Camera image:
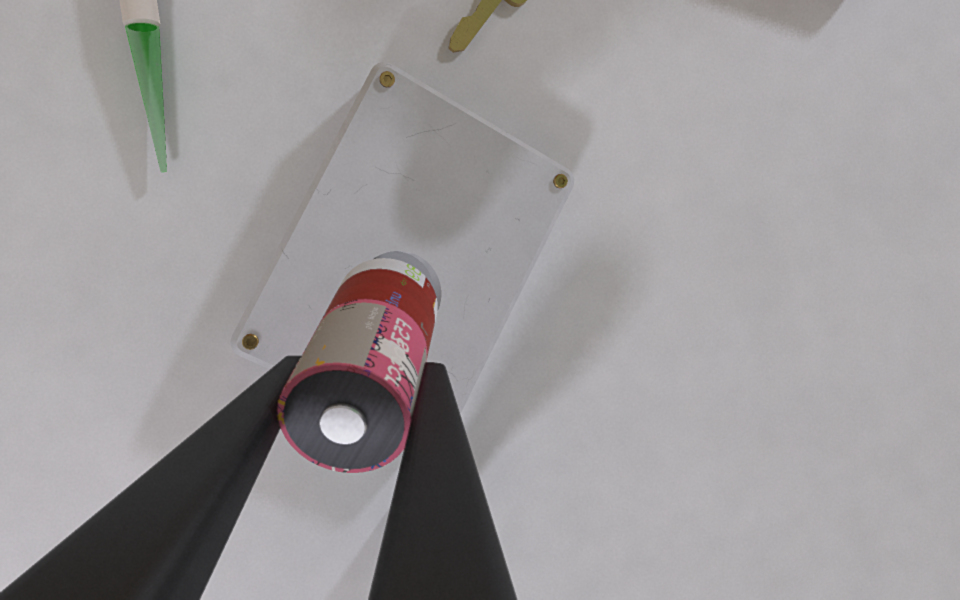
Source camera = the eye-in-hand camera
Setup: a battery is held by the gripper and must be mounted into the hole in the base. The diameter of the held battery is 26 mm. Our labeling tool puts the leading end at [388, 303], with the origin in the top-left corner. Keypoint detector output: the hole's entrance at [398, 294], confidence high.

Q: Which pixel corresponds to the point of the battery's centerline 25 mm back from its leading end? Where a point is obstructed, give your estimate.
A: [369, 353]

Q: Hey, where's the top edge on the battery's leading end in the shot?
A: [383, 257]

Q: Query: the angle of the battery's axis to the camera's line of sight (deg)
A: 29

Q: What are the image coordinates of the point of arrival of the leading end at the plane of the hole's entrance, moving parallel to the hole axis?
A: [377, 295]

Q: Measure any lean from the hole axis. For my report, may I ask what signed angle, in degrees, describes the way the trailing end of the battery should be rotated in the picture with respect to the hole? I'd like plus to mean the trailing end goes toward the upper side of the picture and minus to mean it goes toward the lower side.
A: +23°

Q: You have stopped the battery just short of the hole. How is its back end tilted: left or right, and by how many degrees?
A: Left, 15°

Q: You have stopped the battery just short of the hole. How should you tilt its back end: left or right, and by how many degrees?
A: Right, 15°
